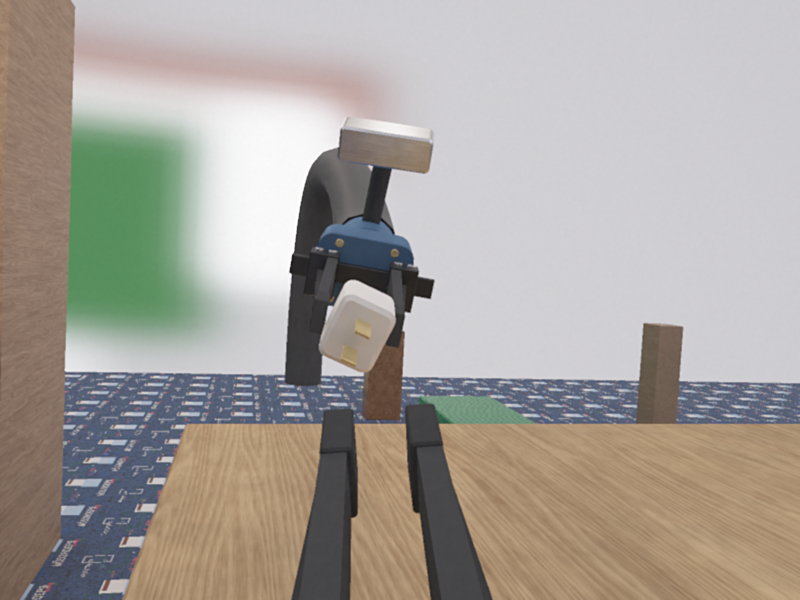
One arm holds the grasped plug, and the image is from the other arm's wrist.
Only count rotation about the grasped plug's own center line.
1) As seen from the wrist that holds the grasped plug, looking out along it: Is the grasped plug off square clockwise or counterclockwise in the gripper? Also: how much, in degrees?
counterclockwise, 16 deg
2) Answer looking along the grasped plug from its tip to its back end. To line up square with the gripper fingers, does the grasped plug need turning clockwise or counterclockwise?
counterclockwise
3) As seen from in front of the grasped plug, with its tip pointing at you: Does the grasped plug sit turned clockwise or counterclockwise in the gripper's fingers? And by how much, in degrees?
clockwise, 16 deg
